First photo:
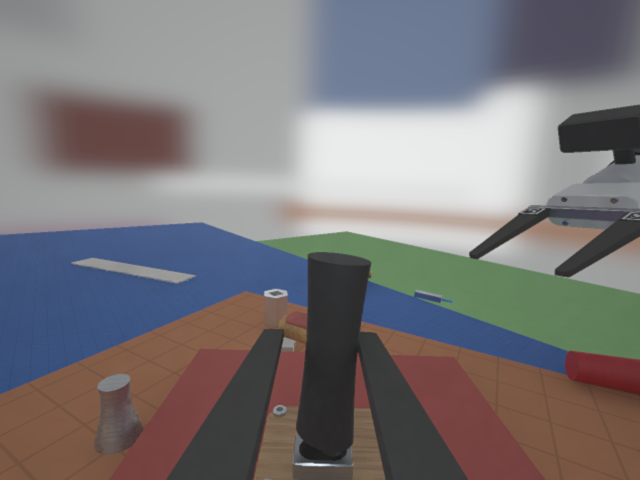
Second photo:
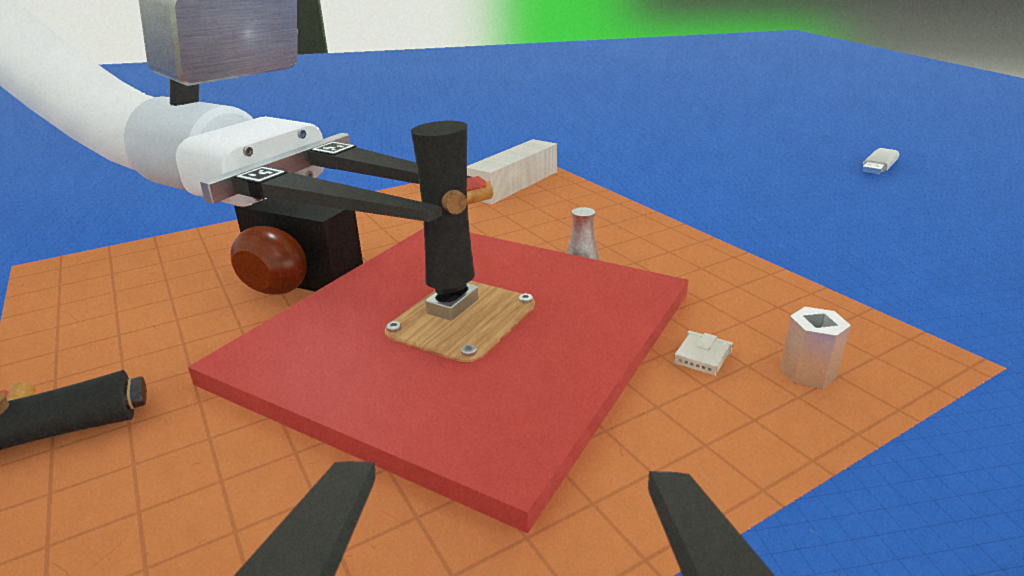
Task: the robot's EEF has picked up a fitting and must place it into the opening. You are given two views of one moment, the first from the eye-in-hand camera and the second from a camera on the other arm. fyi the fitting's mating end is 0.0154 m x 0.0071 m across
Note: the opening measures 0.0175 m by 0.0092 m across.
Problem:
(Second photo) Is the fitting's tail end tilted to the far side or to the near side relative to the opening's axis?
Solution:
near side
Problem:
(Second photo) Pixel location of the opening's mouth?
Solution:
(452, 292)
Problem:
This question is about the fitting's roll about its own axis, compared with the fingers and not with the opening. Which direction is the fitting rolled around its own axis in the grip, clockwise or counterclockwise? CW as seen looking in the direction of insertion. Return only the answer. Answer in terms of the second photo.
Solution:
clockwise
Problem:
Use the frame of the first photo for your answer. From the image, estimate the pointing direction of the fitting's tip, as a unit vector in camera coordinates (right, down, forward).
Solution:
[-0.07, 0.98, 0.16]
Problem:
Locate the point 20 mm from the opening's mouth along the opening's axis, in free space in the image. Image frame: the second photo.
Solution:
(449, 253)
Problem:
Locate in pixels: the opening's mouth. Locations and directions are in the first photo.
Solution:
(322, 448)
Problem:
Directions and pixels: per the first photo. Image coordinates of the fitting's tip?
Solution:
(323, 445)
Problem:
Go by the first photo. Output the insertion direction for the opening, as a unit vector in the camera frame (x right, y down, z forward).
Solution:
[-0.04, 0.98, 0.19]
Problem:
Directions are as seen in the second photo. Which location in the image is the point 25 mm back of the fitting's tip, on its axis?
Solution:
(447, 240)
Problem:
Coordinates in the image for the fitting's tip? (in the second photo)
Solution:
(451, 288)
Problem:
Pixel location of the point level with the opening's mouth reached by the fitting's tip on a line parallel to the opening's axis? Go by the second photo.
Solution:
(451, 292)
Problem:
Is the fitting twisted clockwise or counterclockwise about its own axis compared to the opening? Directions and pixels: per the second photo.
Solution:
clockwise
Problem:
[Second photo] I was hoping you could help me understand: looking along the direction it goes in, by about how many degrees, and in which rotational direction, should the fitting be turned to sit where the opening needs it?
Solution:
28° counterclockwise
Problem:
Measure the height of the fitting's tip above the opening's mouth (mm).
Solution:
2.1
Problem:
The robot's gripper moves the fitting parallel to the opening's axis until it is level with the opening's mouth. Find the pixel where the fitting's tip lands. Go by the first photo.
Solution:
(322, 449)
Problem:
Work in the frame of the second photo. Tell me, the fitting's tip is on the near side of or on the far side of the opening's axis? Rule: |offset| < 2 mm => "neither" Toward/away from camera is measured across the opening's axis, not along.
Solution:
neither
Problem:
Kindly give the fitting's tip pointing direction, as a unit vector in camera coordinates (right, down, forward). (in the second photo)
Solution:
[0.01, 0.85, 0.52]
